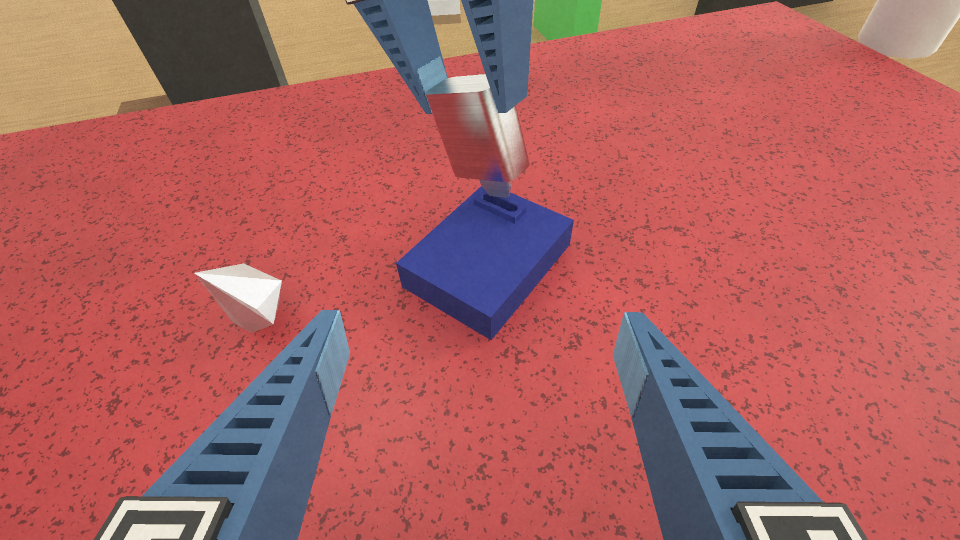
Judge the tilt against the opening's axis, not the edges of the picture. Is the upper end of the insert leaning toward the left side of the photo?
Yes
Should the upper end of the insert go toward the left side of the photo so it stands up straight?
No
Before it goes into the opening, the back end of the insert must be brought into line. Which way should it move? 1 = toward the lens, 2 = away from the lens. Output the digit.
1
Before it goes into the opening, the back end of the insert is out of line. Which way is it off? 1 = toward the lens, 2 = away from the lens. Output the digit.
2
